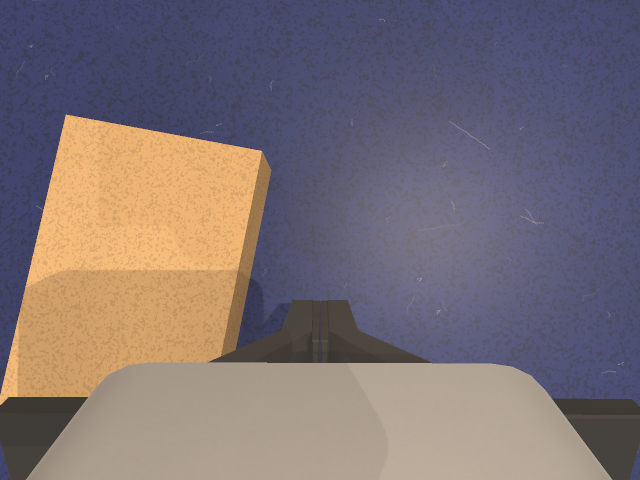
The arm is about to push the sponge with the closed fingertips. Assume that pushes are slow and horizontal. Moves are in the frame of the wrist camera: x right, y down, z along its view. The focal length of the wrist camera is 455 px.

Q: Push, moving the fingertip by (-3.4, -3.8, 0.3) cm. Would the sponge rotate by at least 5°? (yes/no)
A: yes
